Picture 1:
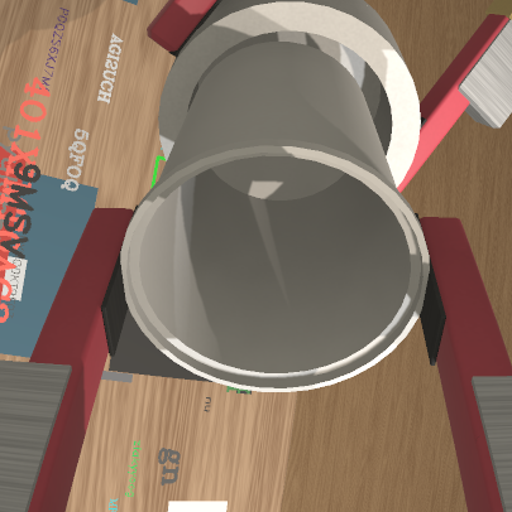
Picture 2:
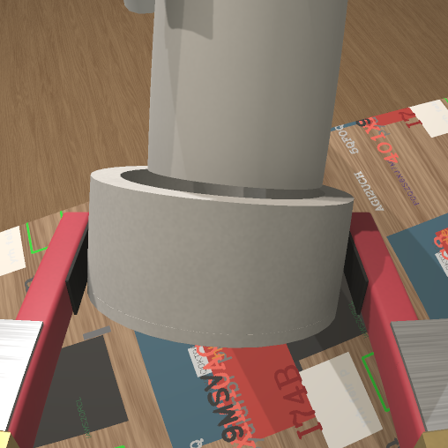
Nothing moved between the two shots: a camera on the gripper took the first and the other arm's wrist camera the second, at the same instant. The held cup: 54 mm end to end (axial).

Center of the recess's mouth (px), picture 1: (289, 129)
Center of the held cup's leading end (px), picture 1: (279, 125)
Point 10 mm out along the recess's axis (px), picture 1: (289, 150)
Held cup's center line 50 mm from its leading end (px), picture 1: (274, 268)
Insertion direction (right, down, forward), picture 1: [0.01, -0.56, 0.83]
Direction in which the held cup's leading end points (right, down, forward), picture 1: [0.01, -0.56, 0.83]
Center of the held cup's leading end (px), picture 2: (235, 175)
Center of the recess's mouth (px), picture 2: (222, 181)
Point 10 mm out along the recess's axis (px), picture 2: (227, 134)
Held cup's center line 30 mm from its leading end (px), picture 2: (247, 37)
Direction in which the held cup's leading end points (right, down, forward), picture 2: [-0.09, 0.97, 0.23]
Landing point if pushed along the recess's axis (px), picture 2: (234, 182)
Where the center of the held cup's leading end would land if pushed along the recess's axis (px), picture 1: (279, 123)
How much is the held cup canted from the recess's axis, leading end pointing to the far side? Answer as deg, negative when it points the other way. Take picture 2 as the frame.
0
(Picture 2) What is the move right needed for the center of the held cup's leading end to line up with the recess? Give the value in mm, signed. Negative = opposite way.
-2.5
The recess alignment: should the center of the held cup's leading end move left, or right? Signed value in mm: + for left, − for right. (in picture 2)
2.5
